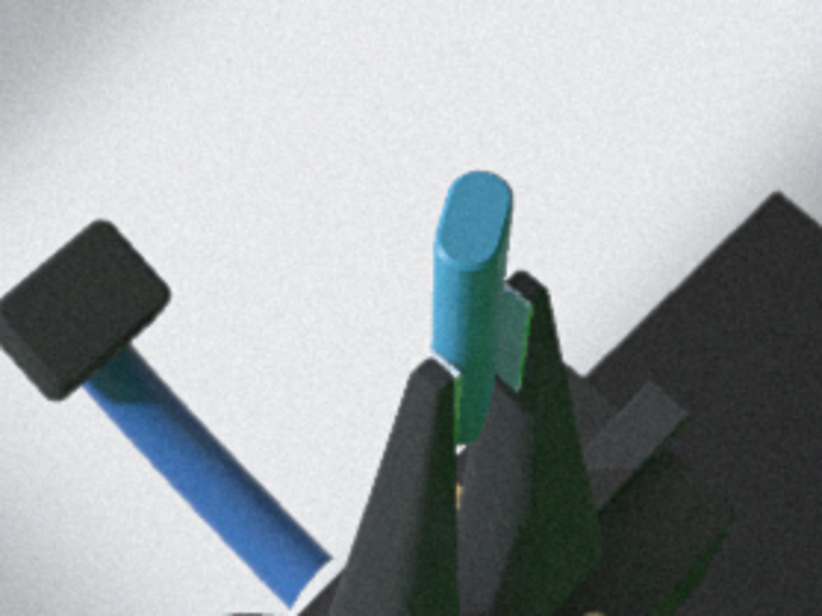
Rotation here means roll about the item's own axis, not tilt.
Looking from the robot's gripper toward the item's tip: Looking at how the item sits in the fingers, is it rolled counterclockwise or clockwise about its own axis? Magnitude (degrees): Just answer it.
28° clockwise

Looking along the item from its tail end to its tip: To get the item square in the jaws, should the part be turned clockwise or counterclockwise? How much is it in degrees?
28° counterclockwise
